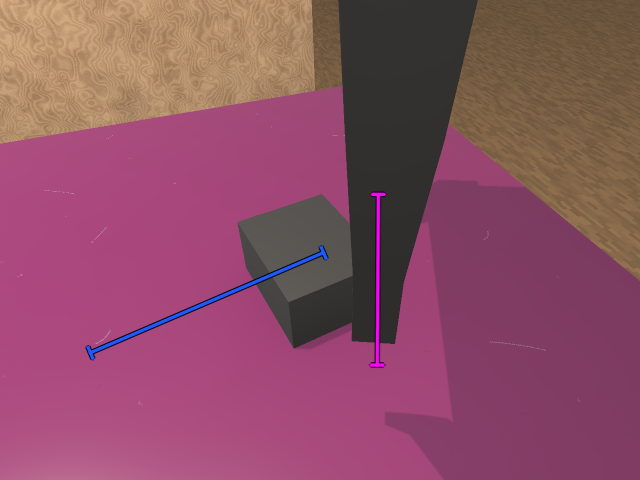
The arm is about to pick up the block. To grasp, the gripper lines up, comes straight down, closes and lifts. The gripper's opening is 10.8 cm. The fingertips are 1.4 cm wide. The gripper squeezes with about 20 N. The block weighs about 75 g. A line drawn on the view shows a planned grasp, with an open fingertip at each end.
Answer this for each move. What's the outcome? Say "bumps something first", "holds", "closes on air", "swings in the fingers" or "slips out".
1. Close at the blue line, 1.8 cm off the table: bumps something first
